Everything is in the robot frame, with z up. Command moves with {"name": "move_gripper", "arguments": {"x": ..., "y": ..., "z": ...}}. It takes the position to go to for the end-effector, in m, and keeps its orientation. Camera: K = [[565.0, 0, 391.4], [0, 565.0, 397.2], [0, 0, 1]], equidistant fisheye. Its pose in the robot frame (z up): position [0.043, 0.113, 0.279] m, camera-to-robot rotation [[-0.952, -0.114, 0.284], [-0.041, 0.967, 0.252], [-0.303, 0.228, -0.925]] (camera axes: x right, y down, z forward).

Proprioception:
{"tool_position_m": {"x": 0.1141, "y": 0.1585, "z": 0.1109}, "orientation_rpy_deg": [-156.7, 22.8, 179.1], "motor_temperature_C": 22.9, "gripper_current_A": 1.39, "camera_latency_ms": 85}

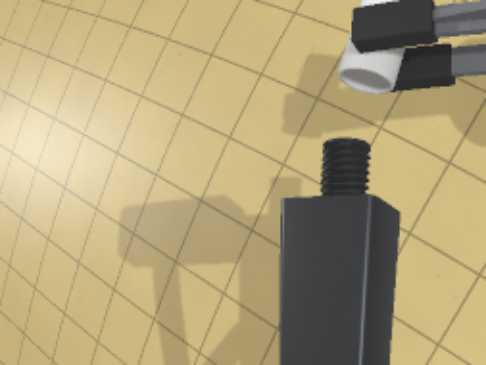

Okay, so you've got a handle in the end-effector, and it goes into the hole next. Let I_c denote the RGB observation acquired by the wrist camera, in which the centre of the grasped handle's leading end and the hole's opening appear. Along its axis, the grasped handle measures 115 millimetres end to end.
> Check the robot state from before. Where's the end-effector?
{"x": 0.1141, "y": 0.1585, "z": 0.1109}
